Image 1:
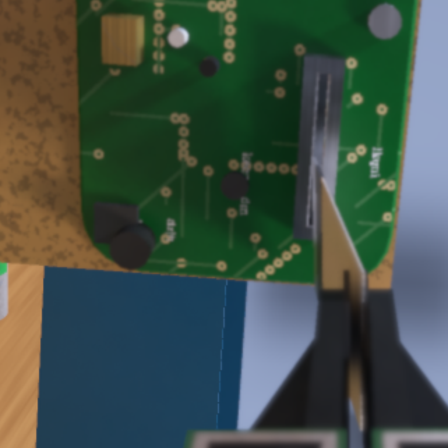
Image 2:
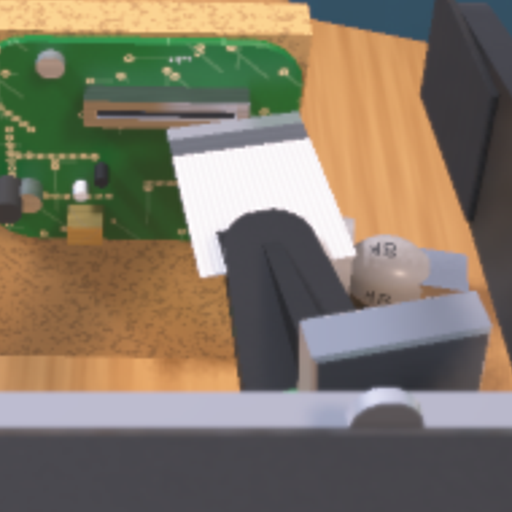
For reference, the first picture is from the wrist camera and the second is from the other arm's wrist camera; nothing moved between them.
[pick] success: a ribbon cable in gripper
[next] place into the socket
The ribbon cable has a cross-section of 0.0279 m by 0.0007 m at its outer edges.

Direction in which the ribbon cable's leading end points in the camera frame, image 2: [-0.09, -0.48, 0.87]
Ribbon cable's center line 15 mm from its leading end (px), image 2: (245, 163)

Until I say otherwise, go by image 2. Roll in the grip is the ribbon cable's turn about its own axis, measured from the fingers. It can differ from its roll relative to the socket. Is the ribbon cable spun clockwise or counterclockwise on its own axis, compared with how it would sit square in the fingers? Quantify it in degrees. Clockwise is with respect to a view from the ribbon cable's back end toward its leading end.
0 deg
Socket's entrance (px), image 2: (166, 115)

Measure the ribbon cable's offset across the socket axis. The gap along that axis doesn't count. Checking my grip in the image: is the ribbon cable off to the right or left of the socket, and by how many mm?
Right, 14 mm

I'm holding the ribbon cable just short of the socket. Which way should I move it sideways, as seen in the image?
Left.

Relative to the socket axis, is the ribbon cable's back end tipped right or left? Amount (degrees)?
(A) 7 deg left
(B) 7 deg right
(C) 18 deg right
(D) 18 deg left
B

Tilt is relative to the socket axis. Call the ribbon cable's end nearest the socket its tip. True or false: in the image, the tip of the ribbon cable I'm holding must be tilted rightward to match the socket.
True
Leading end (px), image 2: (232, 121)

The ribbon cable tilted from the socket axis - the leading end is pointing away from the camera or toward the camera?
Away

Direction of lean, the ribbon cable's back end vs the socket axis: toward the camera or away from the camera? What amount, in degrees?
Toward, 10 deg
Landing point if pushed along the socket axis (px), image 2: (232, 115)
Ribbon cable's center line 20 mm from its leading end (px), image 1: (332, 273)
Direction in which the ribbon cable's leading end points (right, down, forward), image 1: [-0.18, -0.49, 0.85]
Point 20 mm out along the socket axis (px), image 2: (167, 185)
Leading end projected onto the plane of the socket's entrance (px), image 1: (315, 222)
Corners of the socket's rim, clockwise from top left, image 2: (97, 111), (235, 113), (234, 119), (97, 117)

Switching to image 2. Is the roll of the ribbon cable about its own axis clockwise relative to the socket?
No

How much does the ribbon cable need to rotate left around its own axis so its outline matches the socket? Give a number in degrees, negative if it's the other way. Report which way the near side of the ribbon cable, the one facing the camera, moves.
-5
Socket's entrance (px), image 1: (318, 152)
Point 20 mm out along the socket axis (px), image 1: (315, 179)
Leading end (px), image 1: (314, 225)
